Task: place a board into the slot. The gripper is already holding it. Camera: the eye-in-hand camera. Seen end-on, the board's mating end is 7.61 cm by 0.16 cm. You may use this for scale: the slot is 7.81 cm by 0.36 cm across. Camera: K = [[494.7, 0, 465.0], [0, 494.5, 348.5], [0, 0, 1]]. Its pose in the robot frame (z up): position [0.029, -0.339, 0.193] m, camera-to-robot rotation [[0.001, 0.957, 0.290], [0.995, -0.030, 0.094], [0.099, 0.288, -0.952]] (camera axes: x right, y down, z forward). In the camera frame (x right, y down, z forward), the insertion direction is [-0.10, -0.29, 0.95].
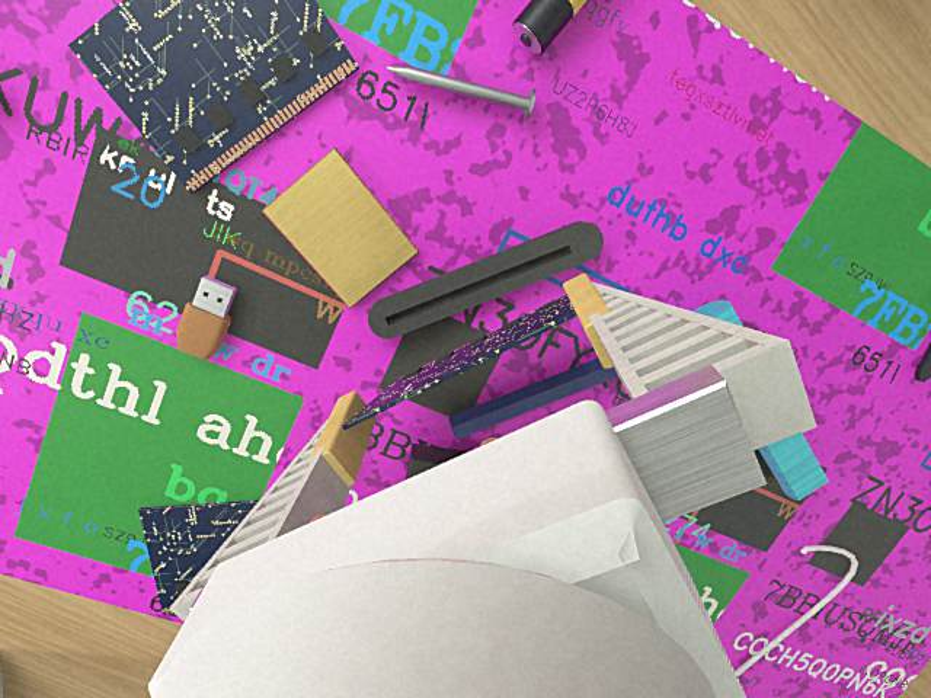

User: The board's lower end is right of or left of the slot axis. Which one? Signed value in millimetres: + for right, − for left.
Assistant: -0.4
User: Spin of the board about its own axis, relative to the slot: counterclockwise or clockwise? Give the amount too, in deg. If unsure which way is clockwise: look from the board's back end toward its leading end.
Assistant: counterclockwise, 7.7 degrees
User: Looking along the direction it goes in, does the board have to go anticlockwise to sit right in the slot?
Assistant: No
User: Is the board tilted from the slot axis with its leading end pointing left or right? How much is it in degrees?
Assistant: right, 14.9 degrees
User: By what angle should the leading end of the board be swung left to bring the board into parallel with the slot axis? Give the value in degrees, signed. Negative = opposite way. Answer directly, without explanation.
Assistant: 14.9
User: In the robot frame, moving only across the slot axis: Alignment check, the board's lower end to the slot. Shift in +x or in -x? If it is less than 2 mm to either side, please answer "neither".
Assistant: -x
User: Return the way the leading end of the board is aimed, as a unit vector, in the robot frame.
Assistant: [0.10, 0.26, -0.96]
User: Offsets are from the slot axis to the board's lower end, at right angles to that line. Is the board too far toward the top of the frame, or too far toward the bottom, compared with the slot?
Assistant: Too far toward the bottom
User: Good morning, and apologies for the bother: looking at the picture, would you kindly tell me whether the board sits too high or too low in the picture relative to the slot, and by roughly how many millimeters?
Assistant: Too low, by 20.5 mm
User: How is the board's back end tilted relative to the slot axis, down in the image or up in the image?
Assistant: up
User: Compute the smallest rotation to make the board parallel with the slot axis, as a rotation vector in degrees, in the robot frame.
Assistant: [-15, 6, 0]
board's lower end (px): (479, 340)
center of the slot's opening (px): (478, 285)
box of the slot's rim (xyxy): [384, 244, 571, 325]
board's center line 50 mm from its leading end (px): (456, 369)
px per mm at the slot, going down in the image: 2.5
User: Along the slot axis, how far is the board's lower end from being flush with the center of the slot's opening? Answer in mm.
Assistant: Can't tell exactly when looking along the axis: probably 3 to 23 mm. A side view would help.
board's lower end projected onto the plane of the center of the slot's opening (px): (477, 335)
